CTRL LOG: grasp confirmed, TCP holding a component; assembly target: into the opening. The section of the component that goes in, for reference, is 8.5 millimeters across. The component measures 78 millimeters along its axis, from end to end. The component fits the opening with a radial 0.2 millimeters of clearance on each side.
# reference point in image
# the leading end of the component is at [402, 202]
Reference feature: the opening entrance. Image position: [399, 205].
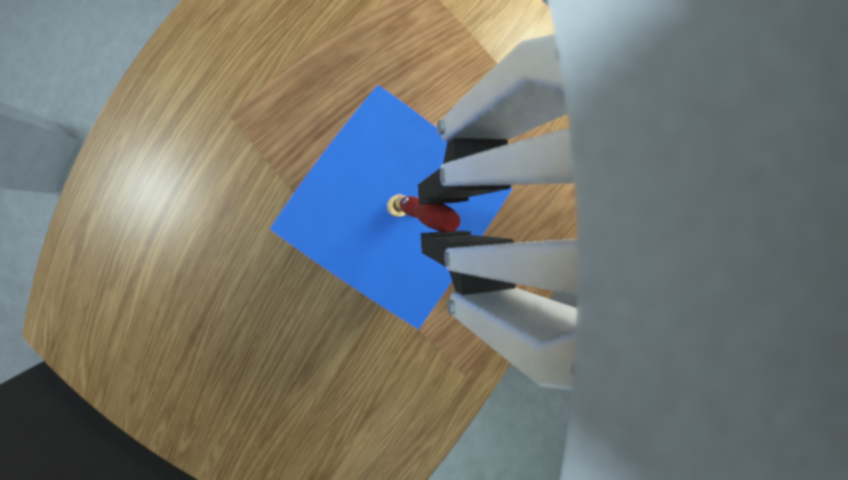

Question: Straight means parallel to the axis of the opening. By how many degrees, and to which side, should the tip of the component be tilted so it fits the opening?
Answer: 5.5° to the right
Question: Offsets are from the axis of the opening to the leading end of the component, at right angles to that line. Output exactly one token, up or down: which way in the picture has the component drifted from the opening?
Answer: up
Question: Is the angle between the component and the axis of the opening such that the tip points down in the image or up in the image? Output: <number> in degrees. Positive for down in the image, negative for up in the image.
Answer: -9.0
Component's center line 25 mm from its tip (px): [413, 206]
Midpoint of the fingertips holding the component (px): [439, 217]
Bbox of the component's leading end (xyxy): [395, 195, 408, 208]
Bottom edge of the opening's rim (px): [399, 212]
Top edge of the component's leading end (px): [402, 195]
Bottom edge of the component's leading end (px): [401, 208]
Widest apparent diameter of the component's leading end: 13 px
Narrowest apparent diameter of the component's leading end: 12 px
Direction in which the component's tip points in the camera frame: [-0.31, -0.20, 0.93]
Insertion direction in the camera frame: [-0.22, -0.05, 0.97]
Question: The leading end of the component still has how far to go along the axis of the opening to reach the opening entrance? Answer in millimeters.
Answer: Hard to tell when looking along the axis: about 2 to 26 mm. A side view would settle it.
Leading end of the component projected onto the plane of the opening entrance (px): [399, 203]
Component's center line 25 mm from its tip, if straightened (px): [409, 199]
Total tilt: 10.6 degrees
